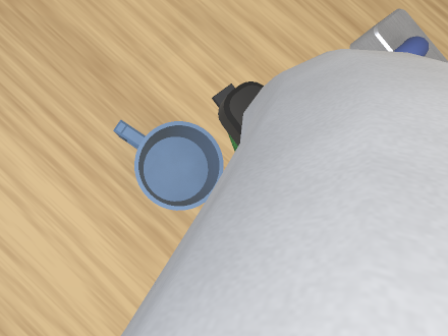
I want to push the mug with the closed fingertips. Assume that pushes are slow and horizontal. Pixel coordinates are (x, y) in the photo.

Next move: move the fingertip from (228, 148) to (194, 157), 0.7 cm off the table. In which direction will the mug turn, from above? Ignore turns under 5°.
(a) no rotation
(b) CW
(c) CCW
a
